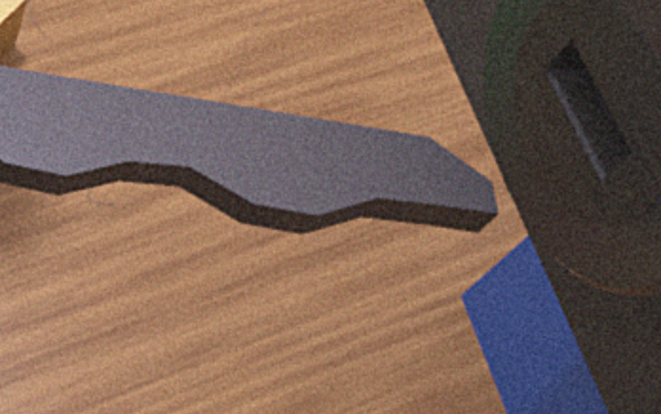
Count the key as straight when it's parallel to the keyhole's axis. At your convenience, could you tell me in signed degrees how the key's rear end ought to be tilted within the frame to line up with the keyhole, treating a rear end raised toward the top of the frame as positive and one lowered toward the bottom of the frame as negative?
-10°

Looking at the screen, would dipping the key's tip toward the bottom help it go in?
No

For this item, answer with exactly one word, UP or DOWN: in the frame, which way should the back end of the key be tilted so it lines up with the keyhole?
DOWN

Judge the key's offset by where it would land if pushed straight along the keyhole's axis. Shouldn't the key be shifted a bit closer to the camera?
Yes

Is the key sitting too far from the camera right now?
Yes

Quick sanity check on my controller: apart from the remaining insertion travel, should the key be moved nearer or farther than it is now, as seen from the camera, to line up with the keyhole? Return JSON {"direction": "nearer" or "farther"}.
{"direction": "nearer"}

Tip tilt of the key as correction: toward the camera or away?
As correction, the tip should be tilted 6° away from the camera.

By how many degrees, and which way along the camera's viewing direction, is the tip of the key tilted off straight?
6° toward the camera

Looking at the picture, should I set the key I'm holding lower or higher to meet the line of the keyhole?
higher

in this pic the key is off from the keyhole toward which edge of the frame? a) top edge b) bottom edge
b
